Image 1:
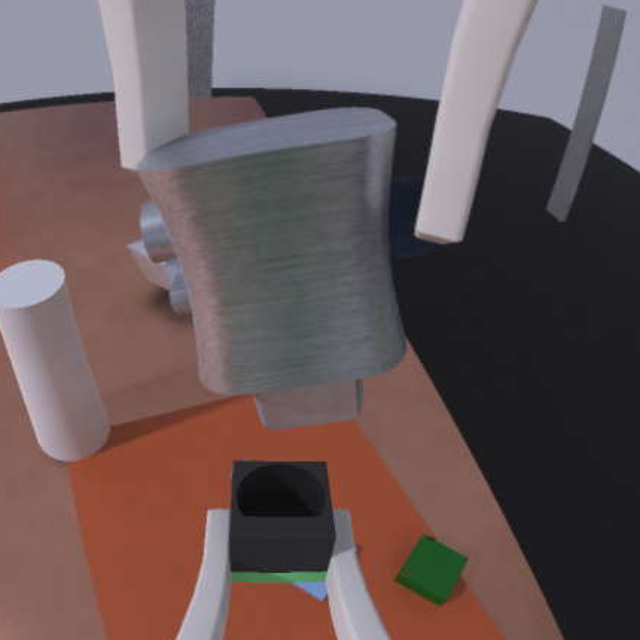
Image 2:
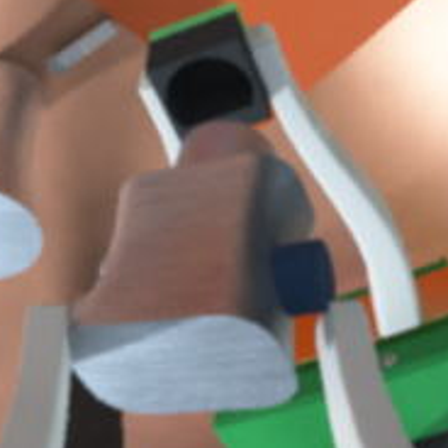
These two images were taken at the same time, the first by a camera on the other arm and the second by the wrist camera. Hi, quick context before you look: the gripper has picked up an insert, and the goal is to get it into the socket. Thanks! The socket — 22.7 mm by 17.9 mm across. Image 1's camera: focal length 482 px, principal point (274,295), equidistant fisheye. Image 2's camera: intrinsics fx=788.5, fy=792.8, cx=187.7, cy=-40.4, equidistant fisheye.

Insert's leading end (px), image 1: (311,404)
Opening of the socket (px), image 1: (281,496)
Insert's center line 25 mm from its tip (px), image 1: (294,305)
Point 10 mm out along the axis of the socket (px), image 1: (283,471)
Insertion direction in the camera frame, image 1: [-0.04, 0.88, 0.48]
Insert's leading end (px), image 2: (229,159)
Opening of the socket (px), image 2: (209,96)
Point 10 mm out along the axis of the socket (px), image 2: (209,116)
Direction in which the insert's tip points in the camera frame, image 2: [0.20, -0.43, 0.88]
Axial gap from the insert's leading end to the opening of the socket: 31.5 mm
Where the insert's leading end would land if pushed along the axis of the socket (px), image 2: (226,90)
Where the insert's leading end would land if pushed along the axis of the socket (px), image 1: (300,496)

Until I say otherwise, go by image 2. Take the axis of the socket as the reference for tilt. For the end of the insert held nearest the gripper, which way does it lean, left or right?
left

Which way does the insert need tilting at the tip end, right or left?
Left

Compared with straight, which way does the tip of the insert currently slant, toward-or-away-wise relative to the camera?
Toward the camera

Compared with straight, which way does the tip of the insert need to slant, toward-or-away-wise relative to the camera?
Away from the camera

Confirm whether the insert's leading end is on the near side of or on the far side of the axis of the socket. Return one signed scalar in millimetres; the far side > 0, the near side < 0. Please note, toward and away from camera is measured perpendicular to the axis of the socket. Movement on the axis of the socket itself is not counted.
-1.8

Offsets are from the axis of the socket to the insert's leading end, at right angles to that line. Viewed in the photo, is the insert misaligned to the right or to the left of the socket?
Right
